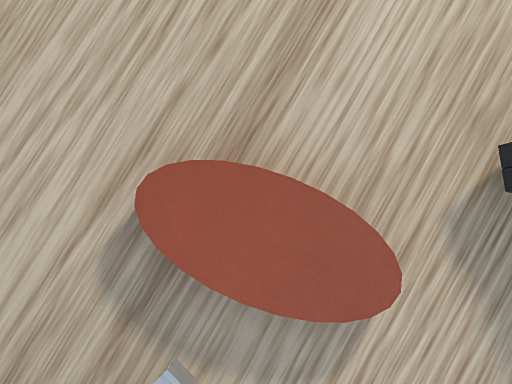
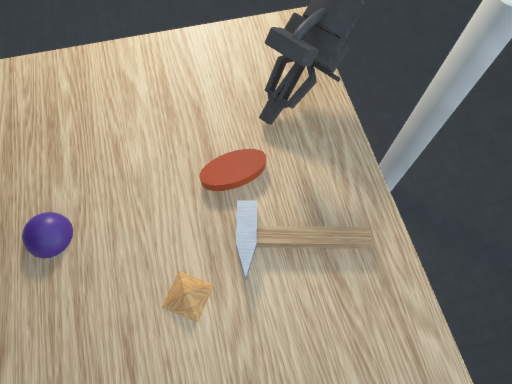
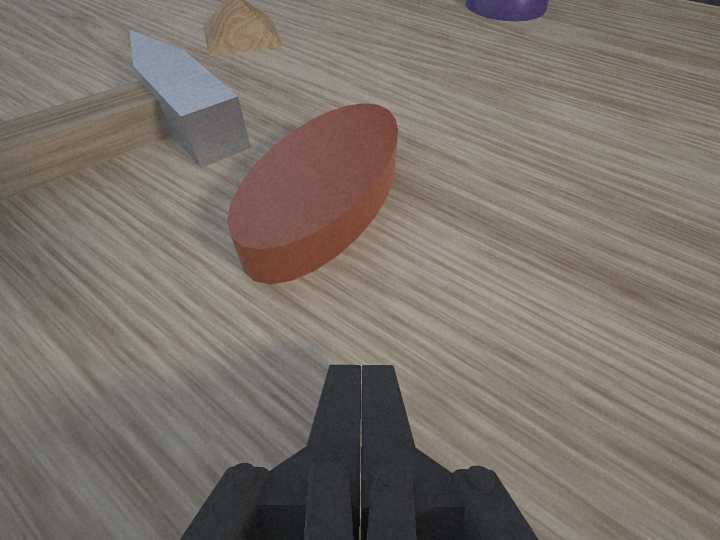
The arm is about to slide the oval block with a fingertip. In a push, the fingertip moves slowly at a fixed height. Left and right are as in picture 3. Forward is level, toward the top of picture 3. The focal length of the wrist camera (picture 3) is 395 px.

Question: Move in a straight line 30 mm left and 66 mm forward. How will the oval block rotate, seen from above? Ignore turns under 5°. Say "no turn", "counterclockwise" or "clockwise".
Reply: clockwise

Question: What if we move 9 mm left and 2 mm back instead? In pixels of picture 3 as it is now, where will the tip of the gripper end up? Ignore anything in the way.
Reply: (327, 405)

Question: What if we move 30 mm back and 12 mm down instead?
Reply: (361, 532)
